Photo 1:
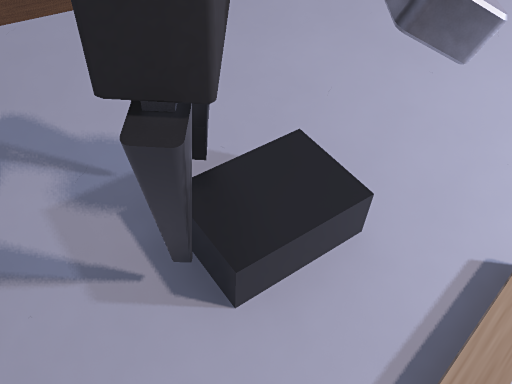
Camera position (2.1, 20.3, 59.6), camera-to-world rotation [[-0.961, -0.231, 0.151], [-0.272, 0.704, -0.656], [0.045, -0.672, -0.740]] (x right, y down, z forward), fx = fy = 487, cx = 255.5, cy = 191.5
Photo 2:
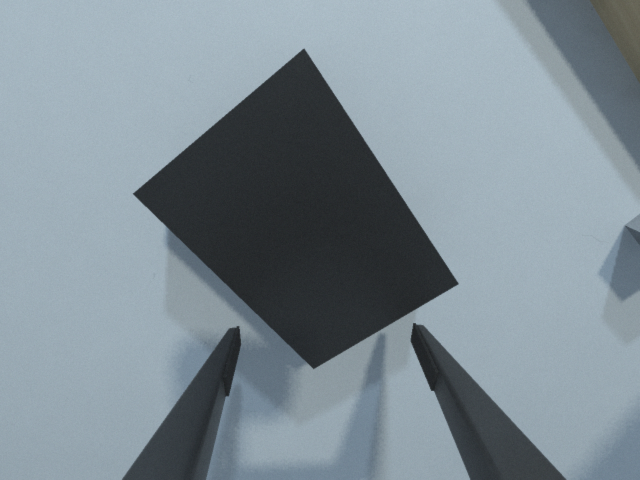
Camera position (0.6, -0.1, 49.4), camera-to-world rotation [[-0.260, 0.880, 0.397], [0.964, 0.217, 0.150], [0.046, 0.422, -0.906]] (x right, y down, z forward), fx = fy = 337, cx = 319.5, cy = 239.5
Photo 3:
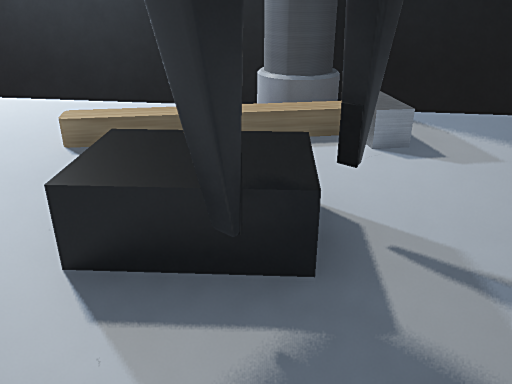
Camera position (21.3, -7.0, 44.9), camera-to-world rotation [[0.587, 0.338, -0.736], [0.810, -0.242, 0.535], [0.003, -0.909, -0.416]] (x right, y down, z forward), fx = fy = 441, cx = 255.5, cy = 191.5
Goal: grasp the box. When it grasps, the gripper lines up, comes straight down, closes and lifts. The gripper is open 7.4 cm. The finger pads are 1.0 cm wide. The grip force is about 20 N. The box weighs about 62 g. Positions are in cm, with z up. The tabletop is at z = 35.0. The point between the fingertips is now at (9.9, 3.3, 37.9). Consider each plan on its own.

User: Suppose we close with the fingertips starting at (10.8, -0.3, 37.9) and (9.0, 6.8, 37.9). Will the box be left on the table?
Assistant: Yes

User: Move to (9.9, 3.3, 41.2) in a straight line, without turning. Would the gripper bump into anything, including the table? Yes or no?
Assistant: No
